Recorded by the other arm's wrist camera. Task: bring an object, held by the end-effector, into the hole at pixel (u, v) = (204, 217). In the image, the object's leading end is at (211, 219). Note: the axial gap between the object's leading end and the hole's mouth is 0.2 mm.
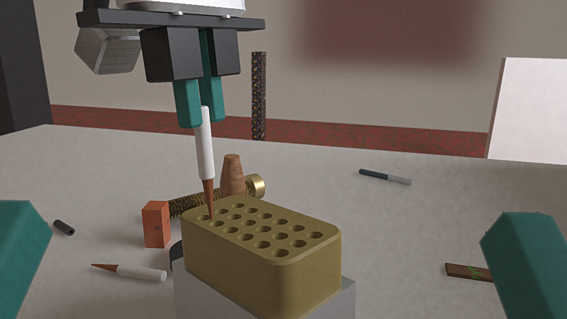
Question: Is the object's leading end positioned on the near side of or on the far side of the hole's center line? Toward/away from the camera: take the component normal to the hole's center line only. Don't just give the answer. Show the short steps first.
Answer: Tip at (211, 219), hole at (204, 217)
Gap along the axis ≈ 0.2 mm
Pushed straight in, it lands at (211, 219)
Its miss has a component of 2.9 px to the near side
Scale that way ≈ 0.66 px/mm
Offset = 2.9 / 0.66 = 4.4 mm
Answer: Near side
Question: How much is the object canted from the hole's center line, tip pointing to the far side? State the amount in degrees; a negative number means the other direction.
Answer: 1
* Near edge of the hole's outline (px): (204, 220)
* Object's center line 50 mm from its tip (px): (203, 136)
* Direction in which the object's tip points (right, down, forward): [0.04, 0.96, 0.27]
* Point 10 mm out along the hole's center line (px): (202, 202)
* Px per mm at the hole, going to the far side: 0.6
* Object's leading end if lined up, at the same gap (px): (204, 217)
